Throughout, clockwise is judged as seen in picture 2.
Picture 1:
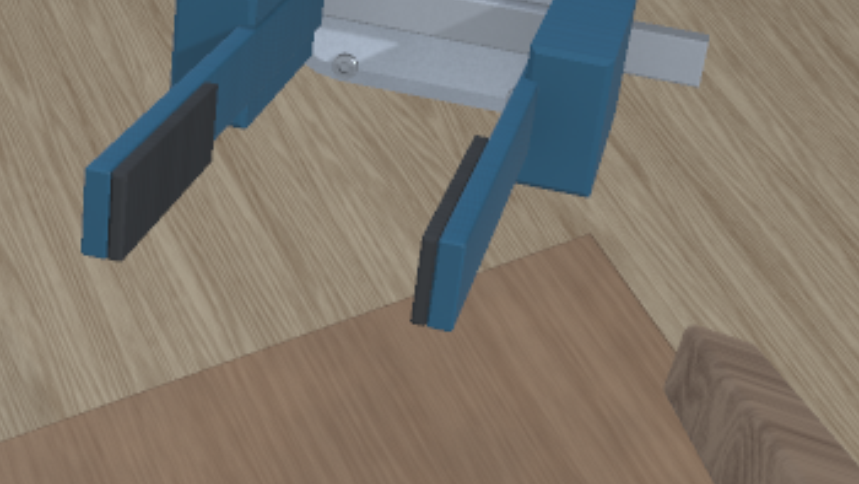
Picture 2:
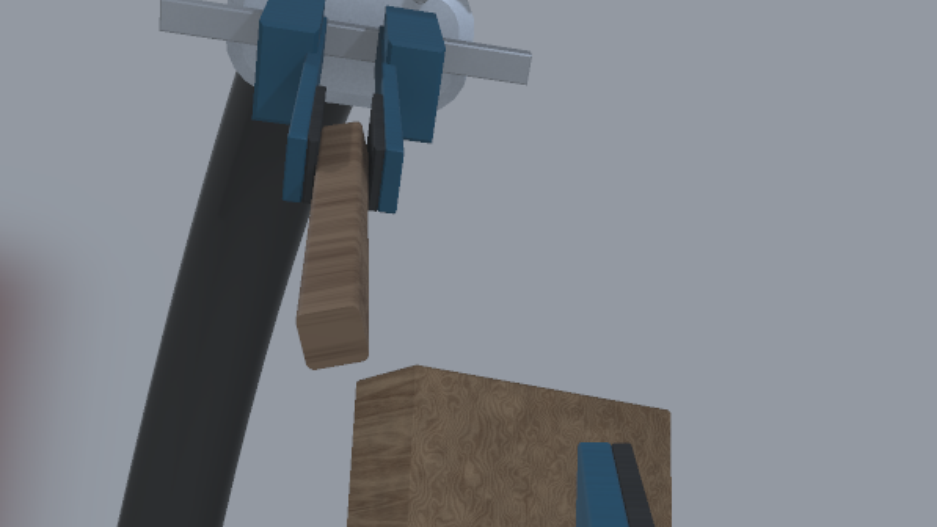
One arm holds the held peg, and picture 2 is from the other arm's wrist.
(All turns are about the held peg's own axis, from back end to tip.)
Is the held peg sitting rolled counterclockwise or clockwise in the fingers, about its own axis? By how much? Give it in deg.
17.4 degrees counterclockwise

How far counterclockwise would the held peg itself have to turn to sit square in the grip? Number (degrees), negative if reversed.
-17.4

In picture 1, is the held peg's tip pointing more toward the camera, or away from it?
Away
